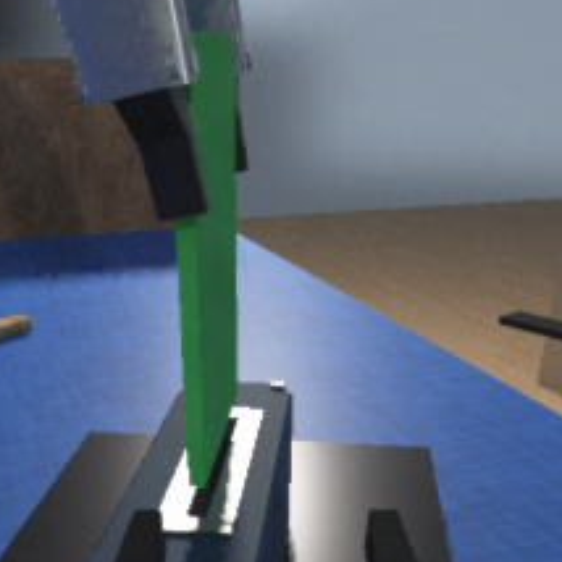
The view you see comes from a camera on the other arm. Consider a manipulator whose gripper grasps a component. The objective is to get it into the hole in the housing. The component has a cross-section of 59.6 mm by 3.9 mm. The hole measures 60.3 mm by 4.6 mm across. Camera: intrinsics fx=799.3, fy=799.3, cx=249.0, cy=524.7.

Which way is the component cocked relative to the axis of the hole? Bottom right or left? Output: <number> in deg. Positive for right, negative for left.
0
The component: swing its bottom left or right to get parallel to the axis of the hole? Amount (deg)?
0 degrees
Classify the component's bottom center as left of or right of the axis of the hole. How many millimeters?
0.3 mm right
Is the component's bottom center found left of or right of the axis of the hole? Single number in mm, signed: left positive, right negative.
-0.3
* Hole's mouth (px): [215, 460]
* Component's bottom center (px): [216, 435]
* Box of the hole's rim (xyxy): [186, 416, 238, 516]
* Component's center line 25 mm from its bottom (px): [213, 342]
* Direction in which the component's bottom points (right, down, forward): [0.00, 0.86, 0.51]
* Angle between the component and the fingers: 11 degrees
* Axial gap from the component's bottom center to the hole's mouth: 7.2 mm
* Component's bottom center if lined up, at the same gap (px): [214, 435]
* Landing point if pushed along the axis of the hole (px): [216, 460]
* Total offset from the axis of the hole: 0.3 mm
